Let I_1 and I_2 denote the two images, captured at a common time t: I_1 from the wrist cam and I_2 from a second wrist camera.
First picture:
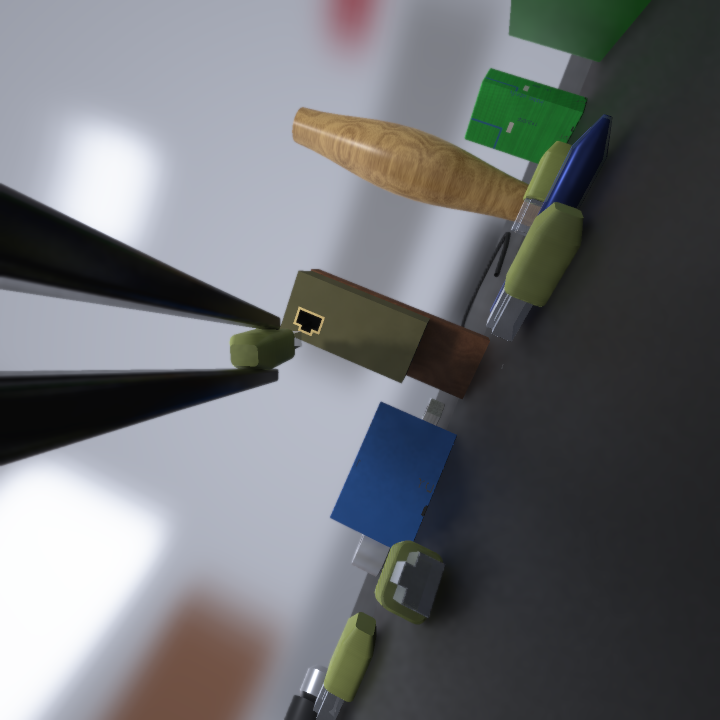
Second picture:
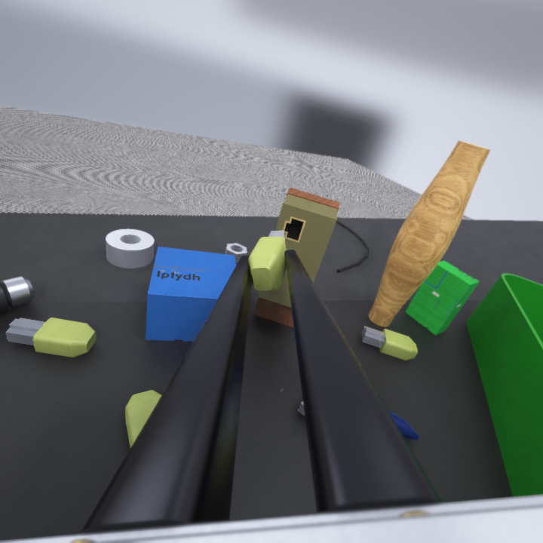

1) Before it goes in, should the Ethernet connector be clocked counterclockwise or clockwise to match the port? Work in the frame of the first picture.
clockwise
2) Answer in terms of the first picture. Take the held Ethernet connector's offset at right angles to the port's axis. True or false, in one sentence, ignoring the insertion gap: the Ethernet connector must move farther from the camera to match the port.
False, it must not move farther from the camera.
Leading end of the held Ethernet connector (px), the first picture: (289, 338)
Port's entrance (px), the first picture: (308, 320)
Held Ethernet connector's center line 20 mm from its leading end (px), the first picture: (269, 345)
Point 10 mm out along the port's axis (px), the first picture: (301, 322)
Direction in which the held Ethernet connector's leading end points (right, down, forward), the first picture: [0.23, -0.20, 0.95]
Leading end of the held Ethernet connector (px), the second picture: (279, 241)
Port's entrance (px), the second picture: (295, 229)
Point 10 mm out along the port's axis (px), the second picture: (292, 236)
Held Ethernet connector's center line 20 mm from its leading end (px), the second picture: (271, 257)
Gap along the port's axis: 21 mm
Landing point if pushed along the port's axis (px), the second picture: (285, 227)
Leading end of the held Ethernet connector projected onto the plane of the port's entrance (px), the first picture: (305, 331)
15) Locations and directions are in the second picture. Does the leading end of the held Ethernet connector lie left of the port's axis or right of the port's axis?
Left
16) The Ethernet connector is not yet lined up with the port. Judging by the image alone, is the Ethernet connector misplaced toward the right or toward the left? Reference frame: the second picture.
Toward the left
